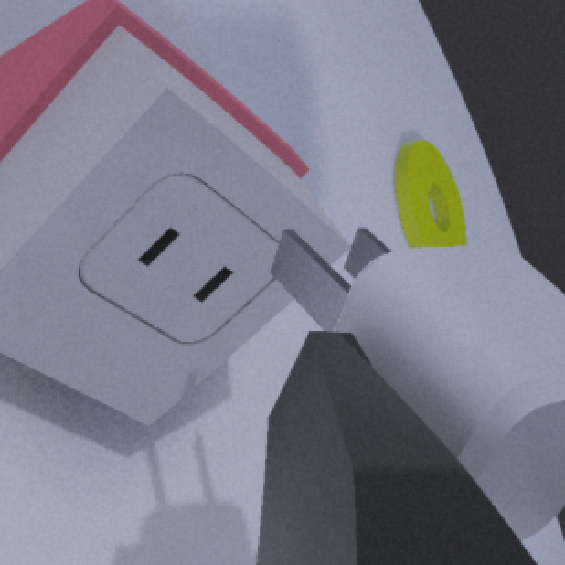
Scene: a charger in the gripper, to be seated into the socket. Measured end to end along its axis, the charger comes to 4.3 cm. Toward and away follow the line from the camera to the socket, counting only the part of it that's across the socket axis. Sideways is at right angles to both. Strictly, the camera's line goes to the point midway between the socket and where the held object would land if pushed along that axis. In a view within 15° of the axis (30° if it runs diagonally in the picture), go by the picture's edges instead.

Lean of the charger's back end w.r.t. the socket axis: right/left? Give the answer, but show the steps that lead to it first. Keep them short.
Tip at (317, 248)
30 mm back along its center line: (464, 399)
If it were straight, that would be at (426, 419)
The difference has a component of 44.1 px right
At about 8.97 px/mm, that's 44.1 / 8.97 = 4.9 mm
Its back end leans asin(4.9 / 30) = 9° that way, so its tip points left
Final answer: Right
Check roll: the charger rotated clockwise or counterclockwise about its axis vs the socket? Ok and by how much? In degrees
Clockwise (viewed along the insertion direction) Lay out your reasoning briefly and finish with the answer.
Across its tip, its midline runs from (310, 268) to (324, 226)
Matched to the socket, that would run from (302, 266) to (333, 229)
So it's rolled about 32° counterclockwise
Final answer: 32 degrees counterclockwise
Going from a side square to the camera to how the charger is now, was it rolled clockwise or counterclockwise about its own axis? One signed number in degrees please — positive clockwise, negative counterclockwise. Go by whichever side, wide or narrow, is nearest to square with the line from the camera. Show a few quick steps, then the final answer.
Across its tip, its midline runs from (310, 268) to (324, 226)
Square to the camera, that would run from (301, 265) to (333, 230)
So it's rolled about 33° counterclockwise
Final answer: -33
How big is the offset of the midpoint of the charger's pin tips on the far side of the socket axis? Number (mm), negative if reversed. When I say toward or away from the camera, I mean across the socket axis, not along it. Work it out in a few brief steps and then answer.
Tip at (317, 248), socket at (186, 266)
Gap along the axis ≈ 16.2 mm
Pushed straight in, it lands at (269, 181)
Its miss has a component of 28.7 px towards the camera
Scale that way ≈ 5.15 px/mm
Offset = 28.7 / 5.15 = 5.6 mm
Final answer: -5.6
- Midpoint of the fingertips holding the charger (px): (438, 370)
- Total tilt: 10 degrees
